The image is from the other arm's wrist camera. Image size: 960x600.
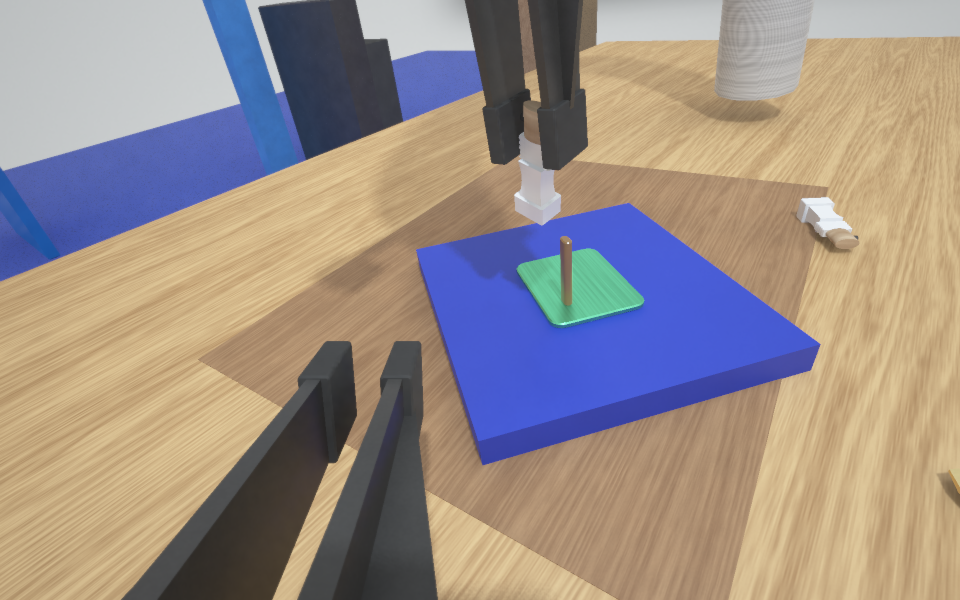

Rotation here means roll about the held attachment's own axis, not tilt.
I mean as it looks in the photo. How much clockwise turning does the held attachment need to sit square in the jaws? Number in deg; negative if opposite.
-12
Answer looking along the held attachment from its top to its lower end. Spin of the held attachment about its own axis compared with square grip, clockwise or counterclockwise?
Clockwise
